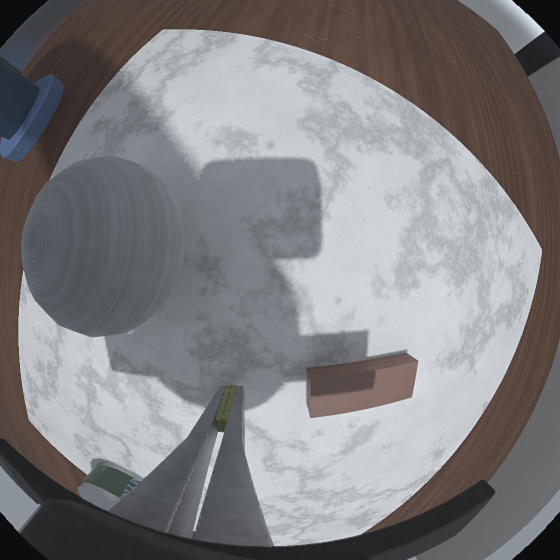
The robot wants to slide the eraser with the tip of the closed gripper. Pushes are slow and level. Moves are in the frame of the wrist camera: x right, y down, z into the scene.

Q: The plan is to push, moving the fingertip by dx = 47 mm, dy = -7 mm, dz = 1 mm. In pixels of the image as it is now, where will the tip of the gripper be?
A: (333, 377)

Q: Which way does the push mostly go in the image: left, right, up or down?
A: right

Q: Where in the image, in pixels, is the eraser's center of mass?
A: (363, 385)

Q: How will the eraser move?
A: It slides, and turns clockwise by about 5° (seen from above).

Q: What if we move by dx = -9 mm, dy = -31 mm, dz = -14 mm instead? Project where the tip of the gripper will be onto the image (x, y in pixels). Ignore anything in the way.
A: (199, 334)

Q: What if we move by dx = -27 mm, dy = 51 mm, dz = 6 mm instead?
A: (198, 452)
